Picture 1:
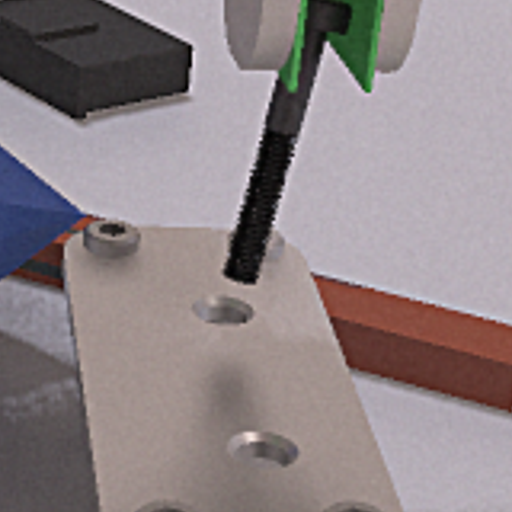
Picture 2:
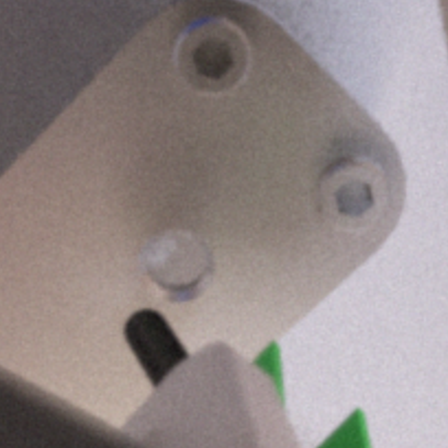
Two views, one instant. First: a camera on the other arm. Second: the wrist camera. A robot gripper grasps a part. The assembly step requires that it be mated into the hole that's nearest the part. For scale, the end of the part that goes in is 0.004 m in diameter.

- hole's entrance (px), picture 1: (222, 310)
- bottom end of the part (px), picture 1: (239, 279)
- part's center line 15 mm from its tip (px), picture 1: (277, 142)
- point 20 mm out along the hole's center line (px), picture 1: (241, 139)
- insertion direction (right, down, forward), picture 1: [-0.11, 0.90, 0.42]
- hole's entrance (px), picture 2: (176, 266)
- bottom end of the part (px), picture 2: (145, 328)
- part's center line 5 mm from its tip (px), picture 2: (159, 351)
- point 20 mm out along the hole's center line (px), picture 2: (168, 360)
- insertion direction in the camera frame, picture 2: [0.00, -0.44, 0.90]
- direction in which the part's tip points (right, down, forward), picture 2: [-0.28, -0.42, 0.86]
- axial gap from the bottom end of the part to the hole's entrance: 6 mm
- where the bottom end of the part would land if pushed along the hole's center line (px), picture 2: (148, 302)
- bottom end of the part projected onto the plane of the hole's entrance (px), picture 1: (233, 328)
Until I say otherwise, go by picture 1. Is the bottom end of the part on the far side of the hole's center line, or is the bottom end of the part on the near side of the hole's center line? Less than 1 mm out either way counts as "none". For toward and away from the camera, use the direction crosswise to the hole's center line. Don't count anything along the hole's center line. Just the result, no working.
near side
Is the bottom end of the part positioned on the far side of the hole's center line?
no
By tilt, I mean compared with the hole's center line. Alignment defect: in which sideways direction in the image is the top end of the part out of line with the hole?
Right
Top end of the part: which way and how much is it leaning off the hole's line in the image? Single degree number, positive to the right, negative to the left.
9.2°
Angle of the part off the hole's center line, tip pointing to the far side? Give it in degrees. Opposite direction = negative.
-13.8
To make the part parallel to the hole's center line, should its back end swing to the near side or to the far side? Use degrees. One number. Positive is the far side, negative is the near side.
-13.8
